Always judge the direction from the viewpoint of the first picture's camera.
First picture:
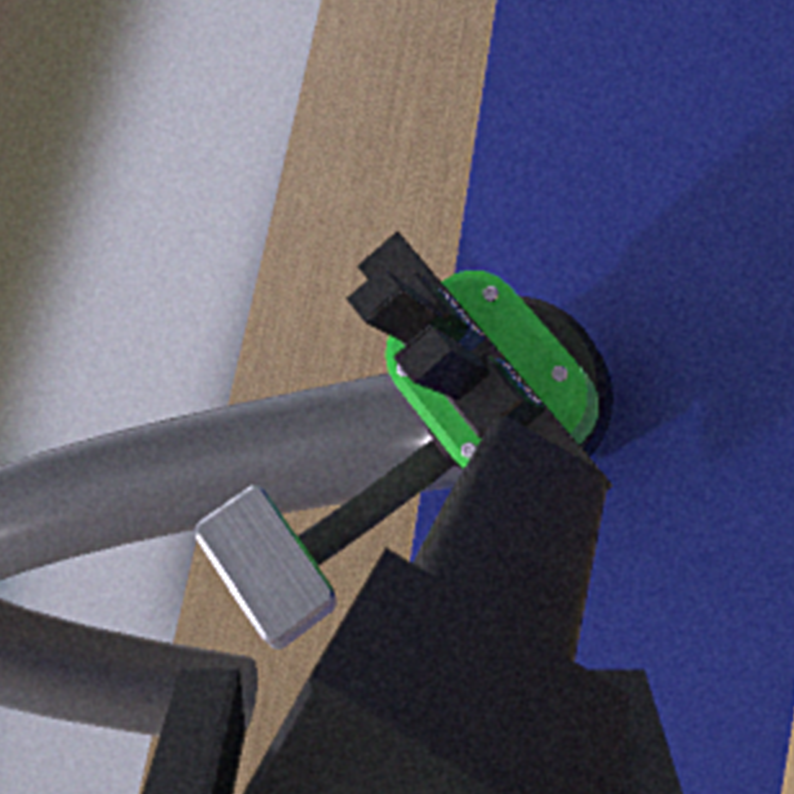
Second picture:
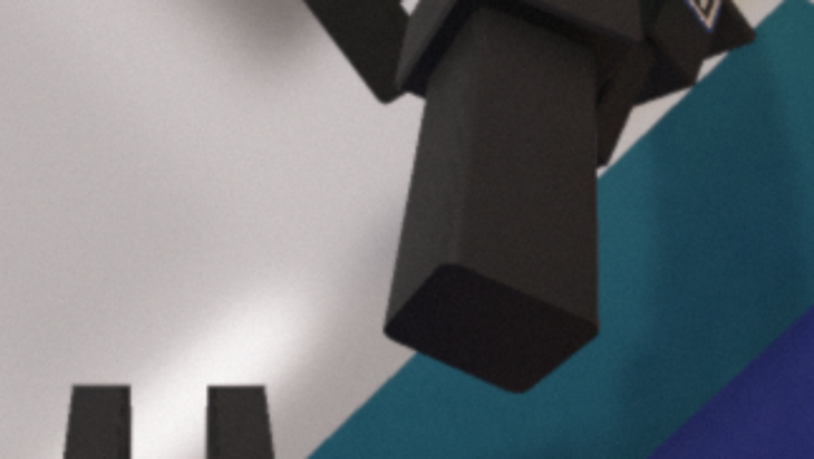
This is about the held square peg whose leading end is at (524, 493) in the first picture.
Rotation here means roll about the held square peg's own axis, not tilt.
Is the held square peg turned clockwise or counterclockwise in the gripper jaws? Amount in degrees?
26° clockwise
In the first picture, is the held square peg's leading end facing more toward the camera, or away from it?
away
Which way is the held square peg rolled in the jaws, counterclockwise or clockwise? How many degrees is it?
26° clockwise
